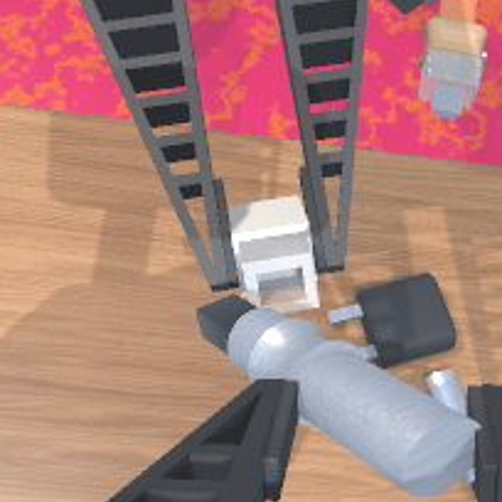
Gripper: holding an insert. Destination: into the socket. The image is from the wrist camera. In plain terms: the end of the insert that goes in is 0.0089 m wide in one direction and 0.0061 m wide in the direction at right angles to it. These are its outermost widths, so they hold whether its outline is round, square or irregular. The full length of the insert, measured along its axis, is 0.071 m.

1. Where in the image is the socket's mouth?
[281, 286]

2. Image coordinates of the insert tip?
[217, 314]

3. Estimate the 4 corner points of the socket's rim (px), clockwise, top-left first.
[256, 274], [301, 267], [306, 298], [261, 306]

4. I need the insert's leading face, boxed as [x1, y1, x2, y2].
[195, 294, 238, 335]

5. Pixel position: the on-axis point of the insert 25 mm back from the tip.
[279, 353]

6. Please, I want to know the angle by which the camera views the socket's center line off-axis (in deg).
19

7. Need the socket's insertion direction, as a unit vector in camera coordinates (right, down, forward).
[-0.13, -0.31, 0.94]

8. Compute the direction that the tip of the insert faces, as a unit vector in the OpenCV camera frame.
[-0.54, -0.25, 0.80]

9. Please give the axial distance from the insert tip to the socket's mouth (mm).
16.0

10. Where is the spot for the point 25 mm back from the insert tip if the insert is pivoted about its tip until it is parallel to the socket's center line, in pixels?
[218, 363]

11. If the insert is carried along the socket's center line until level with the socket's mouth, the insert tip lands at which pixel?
[216, 289]

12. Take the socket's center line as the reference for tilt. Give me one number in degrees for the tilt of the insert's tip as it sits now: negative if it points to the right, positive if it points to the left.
+25°

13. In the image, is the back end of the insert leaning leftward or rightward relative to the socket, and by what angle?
Rightward, 25°

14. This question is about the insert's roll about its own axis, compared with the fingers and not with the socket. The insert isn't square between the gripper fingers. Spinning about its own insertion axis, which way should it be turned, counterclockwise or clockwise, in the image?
clockwise

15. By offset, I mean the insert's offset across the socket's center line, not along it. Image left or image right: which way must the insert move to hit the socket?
Image right

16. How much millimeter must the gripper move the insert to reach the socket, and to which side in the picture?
14.1 mm to the right
